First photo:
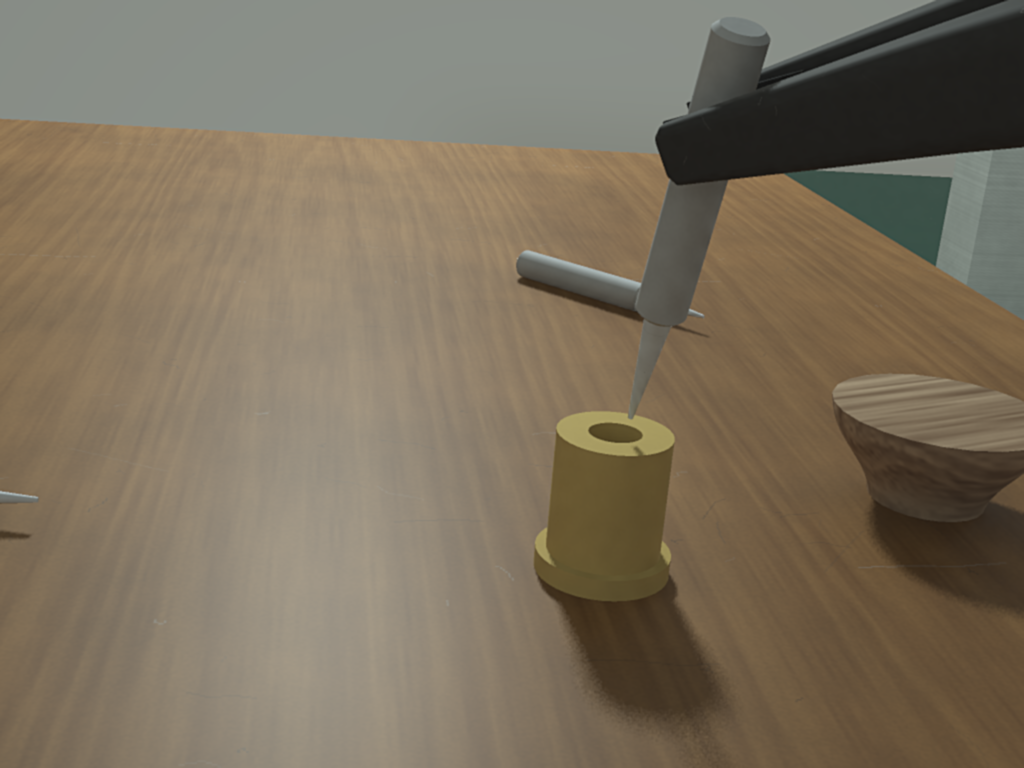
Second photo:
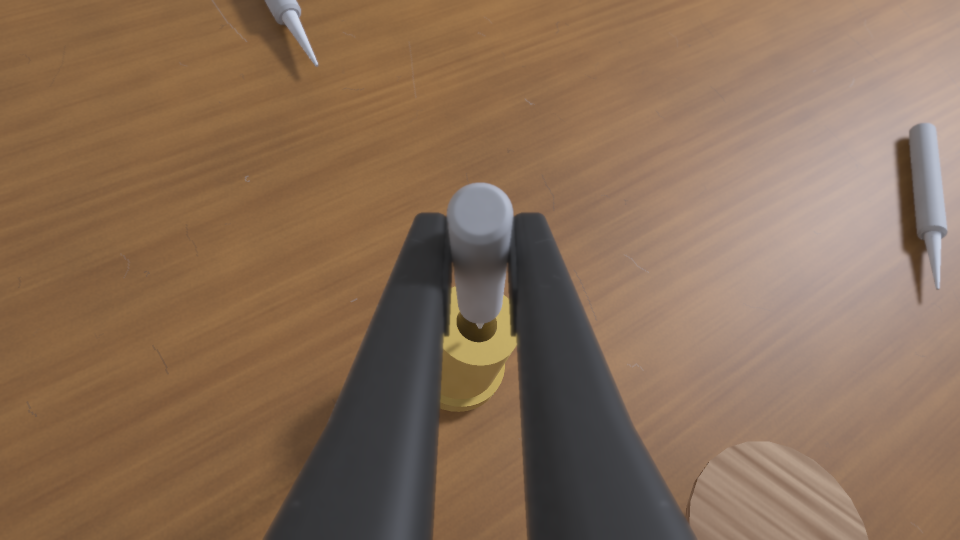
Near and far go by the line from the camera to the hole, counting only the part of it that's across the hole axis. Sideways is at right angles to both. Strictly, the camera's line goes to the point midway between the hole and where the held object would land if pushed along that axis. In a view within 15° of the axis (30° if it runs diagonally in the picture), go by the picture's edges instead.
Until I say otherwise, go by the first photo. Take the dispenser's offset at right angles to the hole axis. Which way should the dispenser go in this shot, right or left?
It should go left.
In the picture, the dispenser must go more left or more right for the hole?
More left
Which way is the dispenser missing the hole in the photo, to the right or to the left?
It's missing it to the right.
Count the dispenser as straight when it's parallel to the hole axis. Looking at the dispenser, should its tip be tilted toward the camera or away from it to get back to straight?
toward
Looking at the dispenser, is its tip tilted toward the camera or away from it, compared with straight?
away
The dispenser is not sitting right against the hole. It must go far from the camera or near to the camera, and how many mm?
Far from the camera, by 0.9 mm.
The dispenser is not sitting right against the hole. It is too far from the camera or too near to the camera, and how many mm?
Too near to the camera, by 0.9 mm.
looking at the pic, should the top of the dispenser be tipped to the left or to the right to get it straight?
left
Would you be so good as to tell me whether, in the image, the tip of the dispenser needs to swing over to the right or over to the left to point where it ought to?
It needs to swing 8° over to the right.
